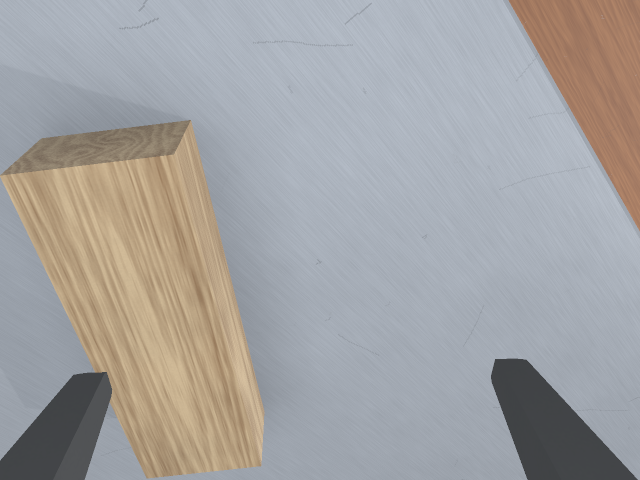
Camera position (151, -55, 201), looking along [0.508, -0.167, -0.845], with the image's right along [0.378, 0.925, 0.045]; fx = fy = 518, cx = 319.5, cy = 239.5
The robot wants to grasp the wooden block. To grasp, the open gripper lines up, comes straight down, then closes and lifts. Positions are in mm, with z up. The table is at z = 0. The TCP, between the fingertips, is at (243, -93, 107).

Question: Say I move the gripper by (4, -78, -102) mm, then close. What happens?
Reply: It's held firmly, and lifts cleanly.

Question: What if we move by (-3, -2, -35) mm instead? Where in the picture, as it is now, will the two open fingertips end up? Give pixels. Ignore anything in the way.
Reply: (131, 289) and (447, 280)

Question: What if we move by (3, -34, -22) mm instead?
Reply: (40, 363) and (364, 353)

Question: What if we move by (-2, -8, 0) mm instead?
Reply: (78, 385) and (461, 372)

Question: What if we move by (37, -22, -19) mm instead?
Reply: (134, 428) and (432, 417)
